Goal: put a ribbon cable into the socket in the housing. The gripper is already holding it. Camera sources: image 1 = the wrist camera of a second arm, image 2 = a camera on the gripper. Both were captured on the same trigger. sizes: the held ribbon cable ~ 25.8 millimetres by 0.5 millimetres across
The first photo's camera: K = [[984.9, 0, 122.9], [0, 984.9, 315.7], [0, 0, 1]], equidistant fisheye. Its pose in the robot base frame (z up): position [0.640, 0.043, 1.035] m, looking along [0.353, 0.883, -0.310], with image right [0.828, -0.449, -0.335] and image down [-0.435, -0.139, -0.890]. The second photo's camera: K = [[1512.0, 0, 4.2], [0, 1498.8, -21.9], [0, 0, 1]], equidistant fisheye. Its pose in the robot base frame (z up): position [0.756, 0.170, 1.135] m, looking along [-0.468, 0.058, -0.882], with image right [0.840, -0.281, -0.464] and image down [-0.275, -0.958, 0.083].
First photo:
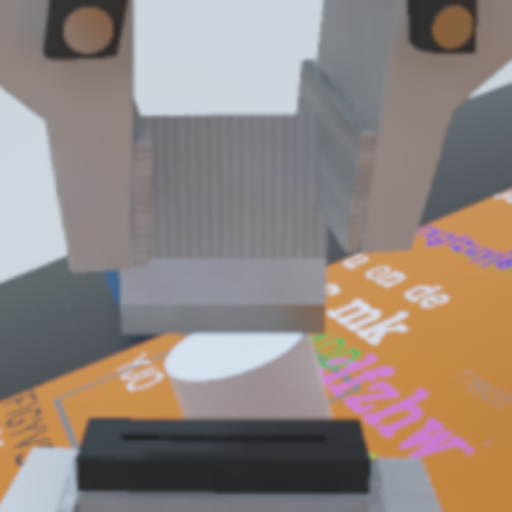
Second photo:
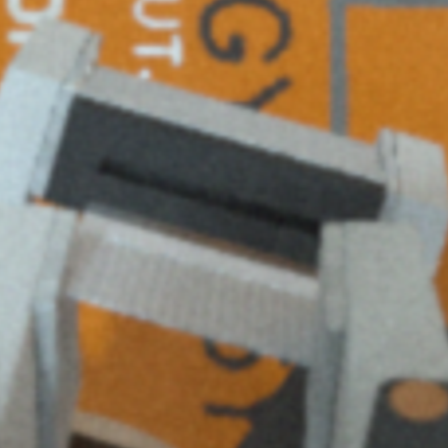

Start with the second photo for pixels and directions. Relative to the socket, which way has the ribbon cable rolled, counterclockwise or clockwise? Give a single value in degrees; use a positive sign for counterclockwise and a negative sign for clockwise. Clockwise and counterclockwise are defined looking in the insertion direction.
0

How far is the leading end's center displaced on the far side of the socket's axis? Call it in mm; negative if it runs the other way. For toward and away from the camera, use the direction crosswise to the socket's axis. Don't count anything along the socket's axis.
0.1

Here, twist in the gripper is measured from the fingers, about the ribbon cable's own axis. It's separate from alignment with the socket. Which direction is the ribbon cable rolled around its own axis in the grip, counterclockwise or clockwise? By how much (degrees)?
clockwise, 14°
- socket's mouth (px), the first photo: (223, 437)
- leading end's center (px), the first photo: (223, 333)
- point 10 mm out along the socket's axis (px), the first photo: (224, 367)
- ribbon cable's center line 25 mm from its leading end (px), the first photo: (221, 137)
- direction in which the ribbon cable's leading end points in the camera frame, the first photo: [0.03, 0.95, 0.31]
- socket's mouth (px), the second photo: (213, 199)
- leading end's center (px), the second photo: (206, 238)
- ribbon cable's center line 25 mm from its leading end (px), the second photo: (192, 320)
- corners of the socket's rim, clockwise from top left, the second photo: (102, 158), (329, 225), (324, 239), (98, 173)
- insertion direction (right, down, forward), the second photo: [0.18, -0.13, 0.98]
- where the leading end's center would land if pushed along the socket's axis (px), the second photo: (212, 200)
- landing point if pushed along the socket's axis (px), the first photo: (222, 437)
